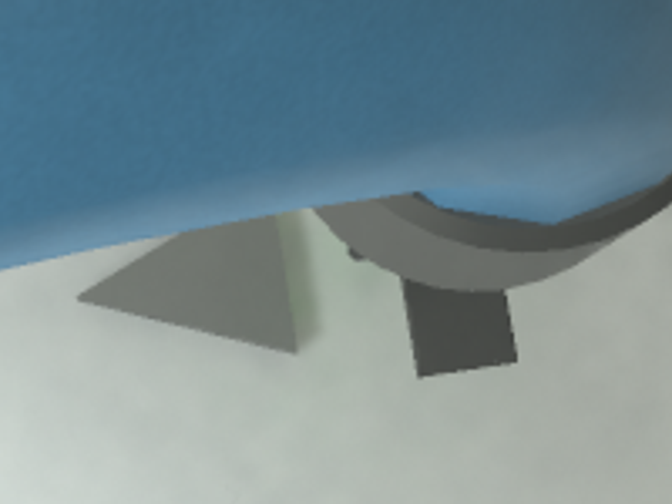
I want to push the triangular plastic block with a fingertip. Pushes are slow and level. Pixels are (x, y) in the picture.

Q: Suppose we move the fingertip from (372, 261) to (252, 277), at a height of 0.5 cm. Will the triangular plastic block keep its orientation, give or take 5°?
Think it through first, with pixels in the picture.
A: In the picture, it goes mostly left.
The center of mass is at (214, 278).
The push's line passes through the center of mass.
Pushing left, through the center of mass, slides it with almost no turn.
Answer: Yes.
